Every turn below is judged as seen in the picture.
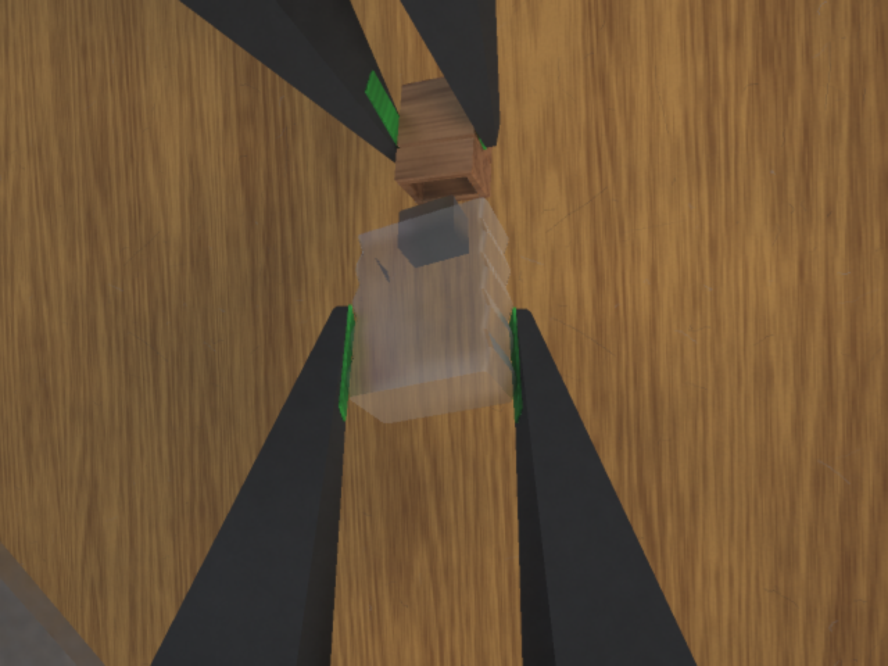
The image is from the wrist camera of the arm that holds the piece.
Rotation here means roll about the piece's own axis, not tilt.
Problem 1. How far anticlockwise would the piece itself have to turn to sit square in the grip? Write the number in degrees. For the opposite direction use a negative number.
-25.8

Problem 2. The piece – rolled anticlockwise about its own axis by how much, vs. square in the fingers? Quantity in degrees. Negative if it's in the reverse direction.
25.8

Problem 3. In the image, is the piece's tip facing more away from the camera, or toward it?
away
